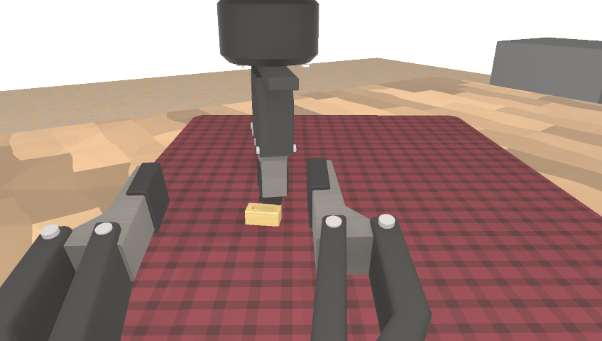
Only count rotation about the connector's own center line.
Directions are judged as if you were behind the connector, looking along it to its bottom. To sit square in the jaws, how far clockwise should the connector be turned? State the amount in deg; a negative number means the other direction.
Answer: -16.6
